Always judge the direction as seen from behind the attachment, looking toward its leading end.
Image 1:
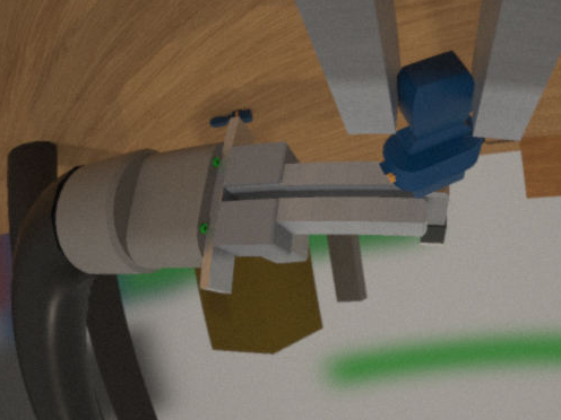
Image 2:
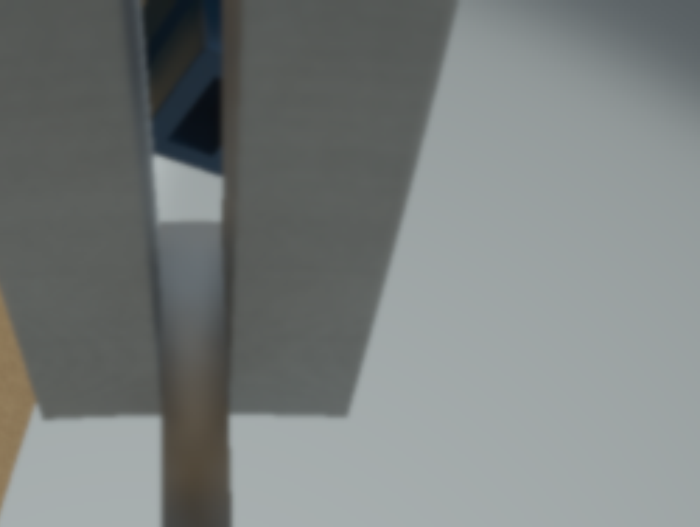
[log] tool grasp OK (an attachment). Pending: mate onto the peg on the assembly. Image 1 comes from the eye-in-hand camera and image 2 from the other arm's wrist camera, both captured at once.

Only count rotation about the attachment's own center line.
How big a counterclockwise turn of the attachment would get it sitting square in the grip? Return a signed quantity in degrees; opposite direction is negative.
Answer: -28.6
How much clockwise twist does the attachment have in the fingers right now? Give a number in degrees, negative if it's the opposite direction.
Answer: -28.6
